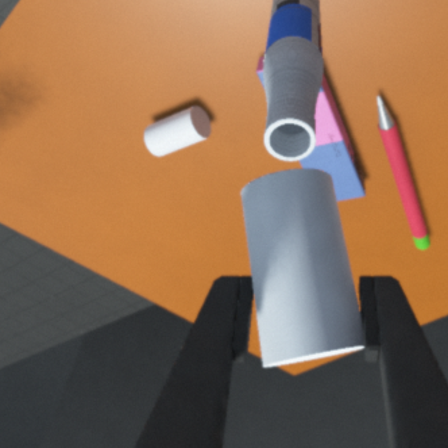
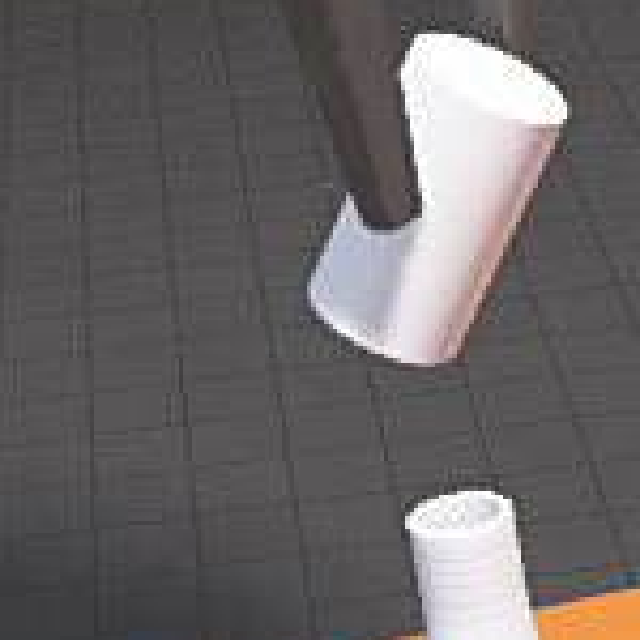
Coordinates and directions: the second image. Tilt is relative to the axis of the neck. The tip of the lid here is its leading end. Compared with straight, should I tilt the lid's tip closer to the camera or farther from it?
Closer to the camera.
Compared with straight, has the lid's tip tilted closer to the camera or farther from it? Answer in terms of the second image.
Farther from the camera.
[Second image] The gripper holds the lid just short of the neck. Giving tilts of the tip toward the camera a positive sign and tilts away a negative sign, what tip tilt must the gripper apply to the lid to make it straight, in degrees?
+10°
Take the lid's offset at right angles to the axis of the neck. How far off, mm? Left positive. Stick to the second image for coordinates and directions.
5 mm
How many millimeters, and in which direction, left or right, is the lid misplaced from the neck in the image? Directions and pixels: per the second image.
5 mm, left
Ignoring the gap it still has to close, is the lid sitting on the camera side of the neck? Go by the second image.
No
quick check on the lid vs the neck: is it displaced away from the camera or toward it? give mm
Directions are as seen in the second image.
away from the camera, 3 mm
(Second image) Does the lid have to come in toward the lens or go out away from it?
in
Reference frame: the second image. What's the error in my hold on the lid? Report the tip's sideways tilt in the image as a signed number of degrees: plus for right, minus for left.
-31°
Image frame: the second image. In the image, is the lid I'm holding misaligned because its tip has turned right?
No
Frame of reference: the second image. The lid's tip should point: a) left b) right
b
